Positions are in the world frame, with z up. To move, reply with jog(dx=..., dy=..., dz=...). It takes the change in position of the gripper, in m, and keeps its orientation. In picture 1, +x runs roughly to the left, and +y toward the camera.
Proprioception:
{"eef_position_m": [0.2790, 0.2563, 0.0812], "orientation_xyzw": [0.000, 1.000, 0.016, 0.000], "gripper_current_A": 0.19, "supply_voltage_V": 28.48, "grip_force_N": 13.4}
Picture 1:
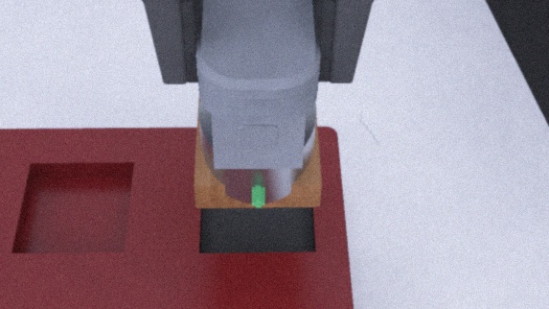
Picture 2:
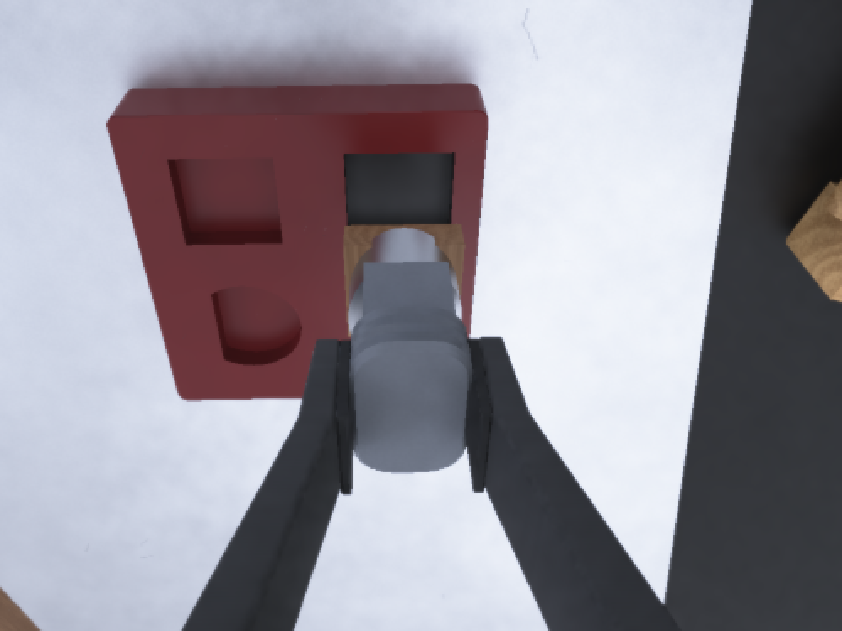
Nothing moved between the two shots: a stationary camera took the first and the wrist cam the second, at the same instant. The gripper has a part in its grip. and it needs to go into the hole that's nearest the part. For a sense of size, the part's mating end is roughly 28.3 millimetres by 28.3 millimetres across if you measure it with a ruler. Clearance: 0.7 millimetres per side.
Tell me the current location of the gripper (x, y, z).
[0.2790, 0.2563, 0.0812]
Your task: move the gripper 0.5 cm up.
jog(dx=0.0000, dy=0.0000, dz=0.0050)
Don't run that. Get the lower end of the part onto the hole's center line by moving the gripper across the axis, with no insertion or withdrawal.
jog(dx=0.0000, dy=-0.0047, dz=0.0000)
